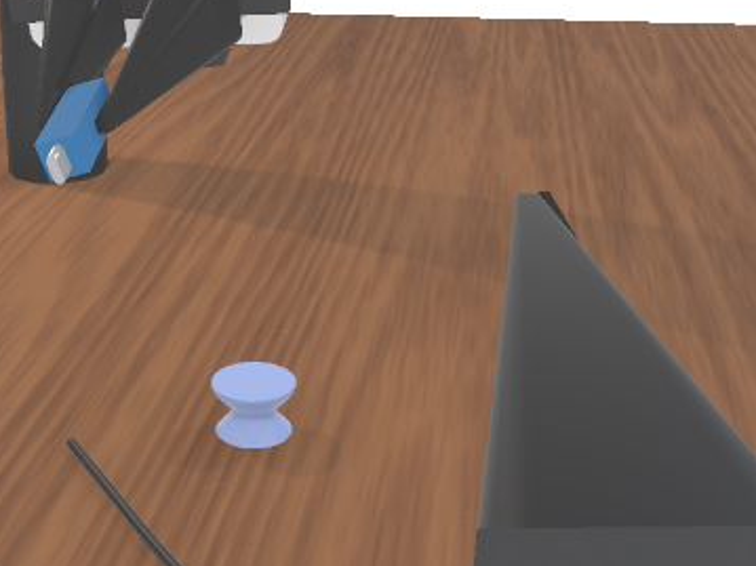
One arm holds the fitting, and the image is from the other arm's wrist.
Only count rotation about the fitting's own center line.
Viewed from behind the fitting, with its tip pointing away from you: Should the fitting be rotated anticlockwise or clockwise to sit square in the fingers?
Anticlockwise

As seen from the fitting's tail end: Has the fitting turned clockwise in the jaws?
Yes

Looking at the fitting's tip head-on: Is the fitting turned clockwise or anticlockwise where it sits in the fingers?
Anticlockwise

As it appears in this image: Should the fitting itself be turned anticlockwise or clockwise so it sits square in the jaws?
Clockwise
